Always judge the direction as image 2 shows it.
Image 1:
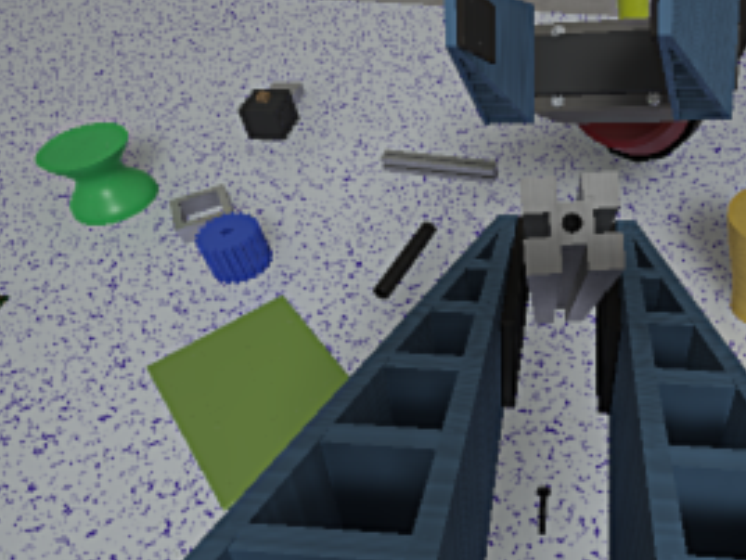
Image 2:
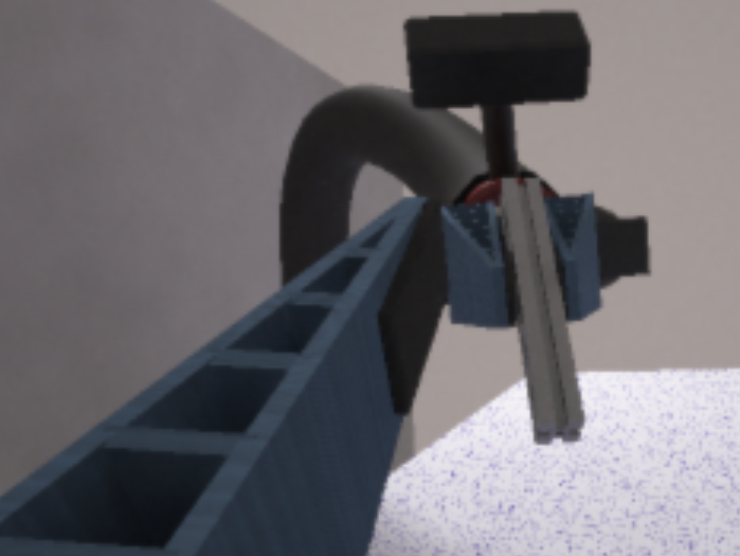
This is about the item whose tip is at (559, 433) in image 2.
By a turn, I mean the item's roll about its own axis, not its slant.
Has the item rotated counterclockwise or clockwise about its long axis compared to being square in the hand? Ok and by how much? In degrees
Clockwise, 7°
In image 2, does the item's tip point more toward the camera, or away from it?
Toward
